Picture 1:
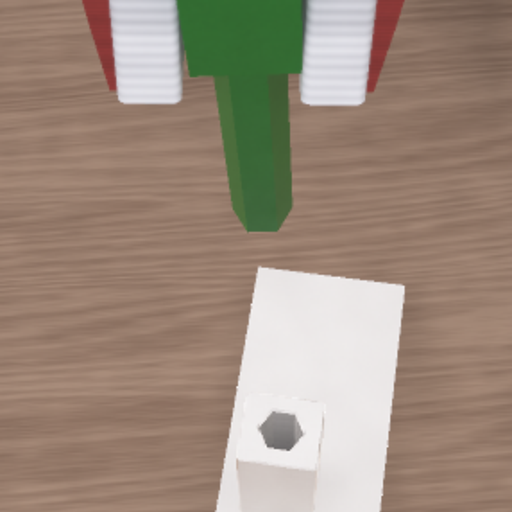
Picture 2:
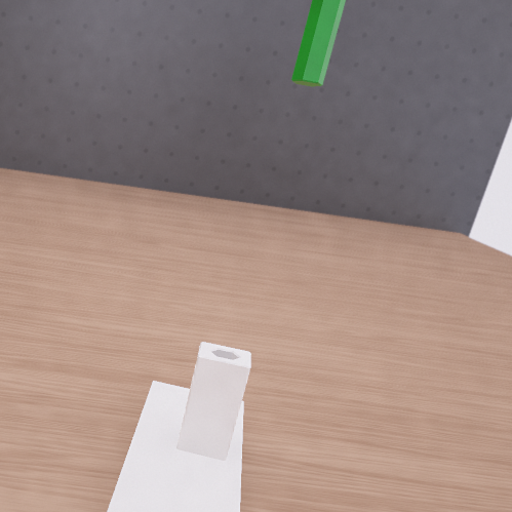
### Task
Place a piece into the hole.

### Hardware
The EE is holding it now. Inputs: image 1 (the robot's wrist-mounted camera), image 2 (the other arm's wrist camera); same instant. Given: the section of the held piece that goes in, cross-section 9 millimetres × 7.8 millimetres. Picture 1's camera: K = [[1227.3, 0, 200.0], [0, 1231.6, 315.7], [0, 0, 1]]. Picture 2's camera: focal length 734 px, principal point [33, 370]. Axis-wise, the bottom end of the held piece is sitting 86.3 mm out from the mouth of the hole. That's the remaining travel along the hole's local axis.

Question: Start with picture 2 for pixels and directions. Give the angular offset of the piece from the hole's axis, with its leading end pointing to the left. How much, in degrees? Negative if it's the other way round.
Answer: 1

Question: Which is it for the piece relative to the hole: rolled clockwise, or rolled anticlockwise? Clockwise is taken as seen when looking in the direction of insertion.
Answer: Anticlockwise

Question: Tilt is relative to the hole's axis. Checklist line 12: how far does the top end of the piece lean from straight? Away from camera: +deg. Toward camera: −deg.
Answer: 7°

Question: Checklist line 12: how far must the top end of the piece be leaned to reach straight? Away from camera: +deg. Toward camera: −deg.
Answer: -7°
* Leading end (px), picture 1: [262, 209]
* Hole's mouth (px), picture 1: [281, 430]
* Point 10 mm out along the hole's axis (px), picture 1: [281, 411]
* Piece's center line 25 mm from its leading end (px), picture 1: [255, 127]
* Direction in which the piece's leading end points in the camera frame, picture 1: [0.09, 0.34, 0.93]
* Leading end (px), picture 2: [306, 83]
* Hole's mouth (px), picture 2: [225, 353]
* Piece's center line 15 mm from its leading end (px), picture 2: [321, 28]
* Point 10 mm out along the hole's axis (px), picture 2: [232, 326]
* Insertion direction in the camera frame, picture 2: [-0.13, 0.91, 0.39]
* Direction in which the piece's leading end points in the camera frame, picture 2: [-0.18, 0.95, 0.27]
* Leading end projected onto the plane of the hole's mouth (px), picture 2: [236, 356]
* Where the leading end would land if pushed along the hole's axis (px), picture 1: [264, 426]

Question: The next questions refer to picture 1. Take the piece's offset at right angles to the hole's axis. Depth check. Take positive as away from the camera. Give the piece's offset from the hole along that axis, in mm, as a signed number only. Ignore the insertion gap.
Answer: +1

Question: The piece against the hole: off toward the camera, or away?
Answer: away
